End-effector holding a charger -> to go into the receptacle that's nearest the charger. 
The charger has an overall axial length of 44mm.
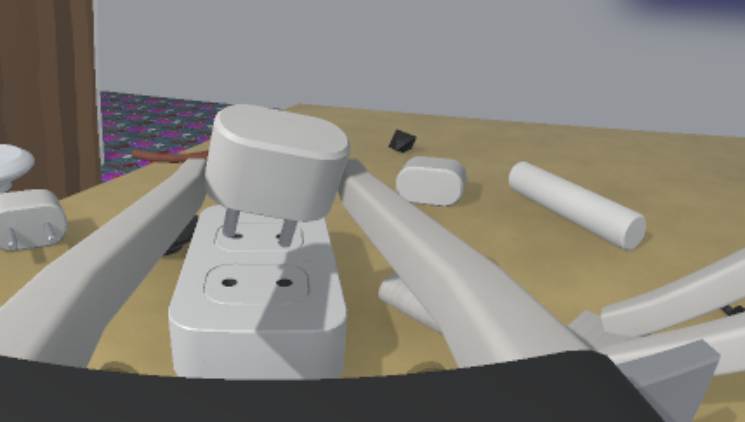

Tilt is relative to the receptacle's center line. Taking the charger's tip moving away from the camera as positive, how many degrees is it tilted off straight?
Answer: 17°
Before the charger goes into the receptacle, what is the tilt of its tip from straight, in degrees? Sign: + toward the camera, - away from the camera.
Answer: -17°
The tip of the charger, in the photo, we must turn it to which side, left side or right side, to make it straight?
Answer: right
